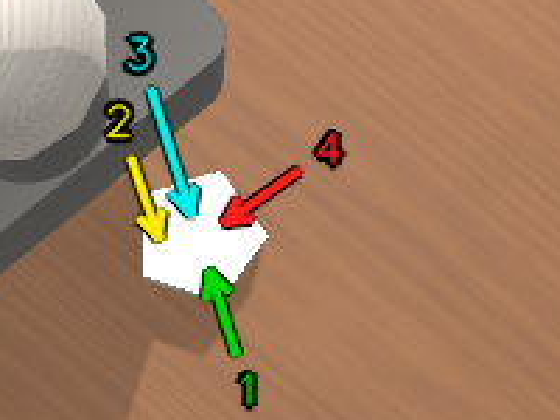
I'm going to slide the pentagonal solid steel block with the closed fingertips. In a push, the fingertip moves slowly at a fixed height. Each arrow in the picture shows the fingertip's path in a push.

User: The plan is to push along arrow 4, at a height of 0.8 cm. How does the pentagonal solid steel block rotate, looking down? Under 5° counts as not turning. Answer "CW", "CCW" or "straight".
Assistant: straight
